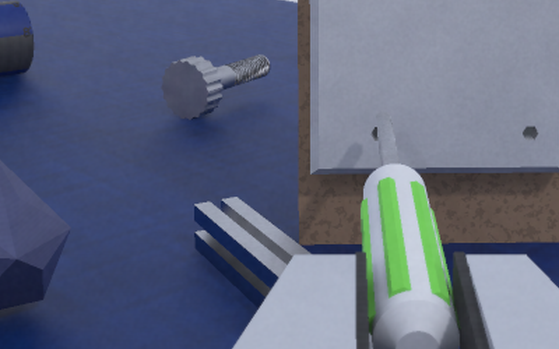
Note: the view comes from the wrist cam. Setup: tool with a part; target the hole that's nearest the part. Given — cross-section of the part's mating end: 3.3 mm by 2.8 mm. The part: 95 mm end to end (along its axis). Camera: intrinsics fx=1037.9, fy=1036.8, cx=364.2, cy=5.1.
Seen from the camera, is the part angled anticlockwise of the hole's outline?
No
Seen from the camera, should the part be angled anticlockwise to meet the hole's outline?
Yes
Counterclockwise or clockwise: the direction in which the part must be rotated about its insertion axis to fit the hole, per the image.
counterclockwise
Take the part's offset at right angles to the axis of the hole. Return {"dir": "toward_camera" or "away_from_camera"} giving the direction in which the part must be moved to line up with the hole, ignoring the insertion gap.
{"dir": "away_from_camera"}
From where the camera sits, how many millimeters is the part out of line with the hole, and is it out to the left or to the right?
1.6 mm, to the right
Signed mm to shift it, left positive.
1.6 mm
